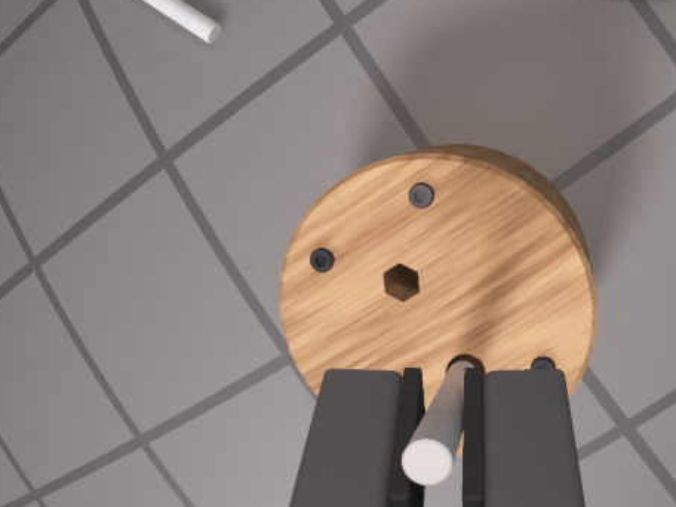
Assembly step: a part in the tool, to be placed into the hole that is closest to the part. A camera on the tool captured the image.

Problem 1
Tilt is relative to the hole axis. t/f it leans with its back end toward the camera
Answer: true
